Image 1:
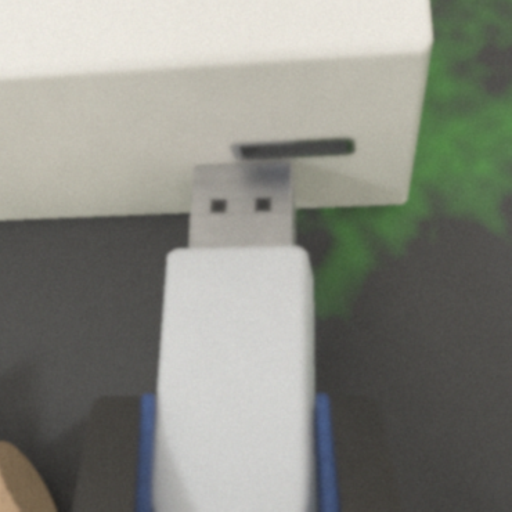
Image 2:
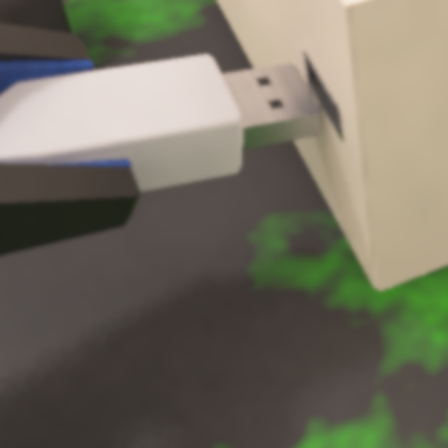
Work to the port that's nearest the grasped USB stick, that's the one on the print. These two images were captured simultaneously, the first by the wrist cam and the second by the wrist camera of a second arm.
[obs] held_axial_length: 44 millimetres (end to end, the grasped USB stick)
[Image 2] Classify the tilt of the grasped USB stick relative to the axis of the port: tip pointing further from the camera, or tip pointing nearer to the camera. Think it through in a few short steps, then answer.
If it were straight, the grasped USB stick would be seen about 79° from end-on
It's seen about 72° from end-on
Its tail end leans 79 - 72 = 7° nearer to the camera, so its tip points further from the camera
Final answer: further

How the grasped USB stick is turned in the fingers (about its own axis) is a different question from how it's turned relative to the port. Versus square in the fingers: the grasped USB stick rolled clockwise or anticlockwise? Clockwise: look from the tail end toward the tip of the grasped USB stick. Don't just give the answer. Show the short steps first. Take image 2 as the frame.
Across its tip, its midline runs from (305, 110) to (308, 86)
Square in the fingers, that would run from (304, 108) to (308, 88)
So it's rolled about 10° anticlockwise
Final answer: anticlockwise

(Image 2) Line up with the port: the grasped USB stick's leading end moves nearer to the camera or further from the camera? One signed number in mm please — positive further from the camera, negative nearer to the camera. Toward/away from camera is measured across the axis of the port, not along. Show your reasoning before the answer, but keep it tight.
Image 2: tip at (306, 98), port at (323, 95)
Image 1: tip at (244, 170), port at (293, 149)
Let g be the gap along the axis, d the offset away from image 2's camera, and s the offset downward in image 2
s ≈ -0.3 mm
In image 2 it looks 2.4 mm out along the axis: 0.98 g + 0.21 d = 2.4
In image 1 it looks -6.0 mm across the axis (right is positive): -0.67 d + 0.74 s = -6.0
Solving: g = 0.6 mm, d = 8.6 mm
Final answer: -8.6

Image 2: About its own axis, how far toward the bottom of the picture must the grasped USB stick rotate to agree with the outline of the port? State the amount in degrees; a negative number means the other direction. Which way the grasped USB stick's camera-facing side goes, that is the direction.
1

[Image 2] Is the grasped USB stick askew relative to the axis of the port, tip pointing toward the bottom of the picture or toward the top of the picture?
down

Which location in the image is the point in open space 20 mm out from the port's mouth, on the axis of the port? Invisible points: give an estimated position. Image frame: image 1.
(298, 324)

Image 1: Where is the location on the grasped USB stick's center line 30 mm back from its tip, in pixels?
(237, 423)

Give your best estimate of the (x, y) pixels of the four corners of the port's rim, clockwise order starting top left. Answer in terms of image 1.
(237, 145), (346, 139), (346, 152), (243, 157)

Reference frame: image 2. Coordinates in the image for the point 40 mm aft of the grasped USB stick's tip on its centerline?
(17, 148)

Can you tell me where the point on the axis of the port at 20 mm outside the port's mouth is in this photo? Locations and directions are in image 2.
(182, 141)

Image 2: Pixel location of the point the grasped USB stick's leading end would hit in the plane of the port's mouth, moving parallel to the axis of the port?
(310, 97)

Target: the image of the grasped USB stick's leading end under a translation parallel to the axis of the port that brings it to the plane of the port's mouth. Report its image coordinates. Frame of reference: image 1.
(244, 166)

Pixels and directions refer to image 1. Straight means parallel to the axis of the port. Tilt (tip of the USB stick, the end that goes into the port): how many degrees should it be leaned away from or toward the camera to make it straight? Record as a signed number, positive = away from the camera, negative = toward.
-10°
